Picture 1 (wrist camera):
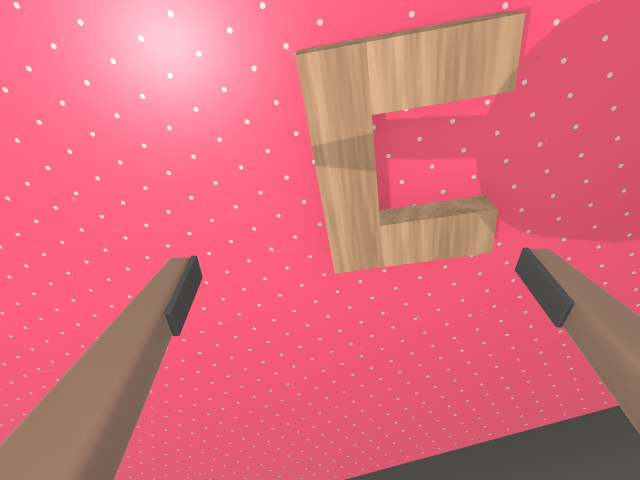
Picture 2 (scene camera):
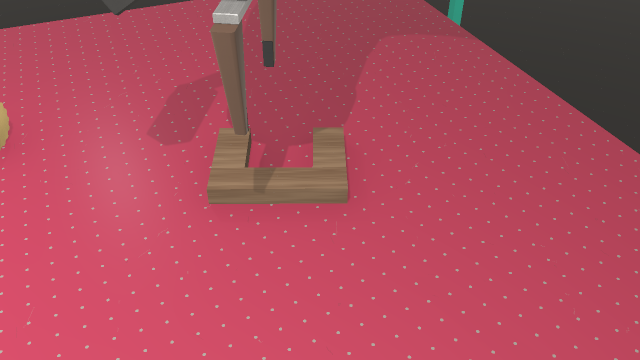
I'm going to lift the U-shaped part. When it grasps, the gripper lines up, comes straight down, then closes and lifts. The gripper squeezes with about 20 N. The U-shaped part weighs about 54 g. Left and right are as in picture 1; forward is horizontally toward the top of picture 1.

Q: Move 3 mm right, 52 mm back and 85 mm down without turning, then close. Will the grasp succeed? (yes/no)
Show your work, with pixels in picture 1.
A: Open fingertips: (265, 242) and (421, 238)
Their height above the table: 5 mm
Way in: a finger hits the U-shaped part at (429, 243).
Answer: no

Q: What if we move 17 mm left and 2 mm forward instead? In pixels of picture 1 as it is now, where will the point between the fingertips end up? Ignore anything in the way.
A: (293, 257)

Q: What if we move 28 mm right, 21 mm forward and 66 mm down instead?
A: (416, 112)

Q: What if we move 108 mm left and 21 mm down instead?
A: (6, 223)

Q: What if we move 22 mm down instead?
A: (352, 220)

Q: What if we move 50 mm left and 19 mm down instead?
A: (192, 225)

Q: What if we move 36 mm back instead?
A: (352, 348)

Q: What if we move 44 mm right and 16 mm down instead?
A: (499, 229)

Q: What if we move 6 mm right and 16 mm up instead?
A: (393, 305)
